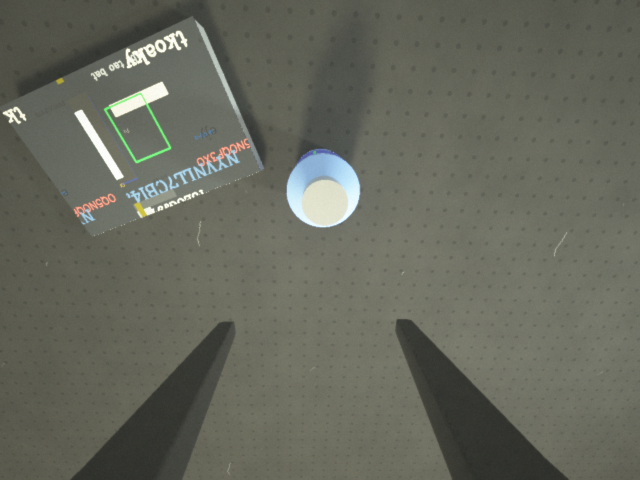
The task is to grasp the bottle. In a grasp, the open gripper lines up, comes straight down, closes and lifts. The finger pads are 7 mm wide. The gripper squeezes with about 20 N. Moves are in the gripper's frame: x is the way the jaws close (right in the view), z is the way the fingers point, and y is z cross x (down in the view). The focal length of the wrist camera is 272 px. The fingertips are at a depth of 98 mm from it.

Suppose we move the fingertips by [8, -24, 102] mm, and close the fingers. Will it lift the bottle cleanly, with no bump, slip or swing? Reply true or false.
true

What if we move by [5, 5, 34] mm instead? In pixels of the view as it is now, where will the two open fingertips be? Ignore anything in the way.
[264, 289] and [384, 287]

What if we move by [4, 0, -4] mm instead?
[243, 335] and [410, 332]
